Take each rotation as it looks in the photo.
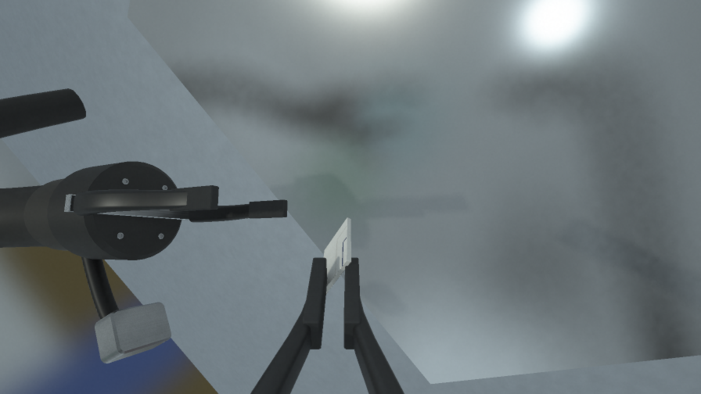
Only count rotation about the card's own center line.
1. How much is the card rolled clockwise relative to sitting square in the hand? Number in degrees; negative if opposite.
+31
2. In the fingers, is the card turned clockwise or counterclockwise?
Clockwise
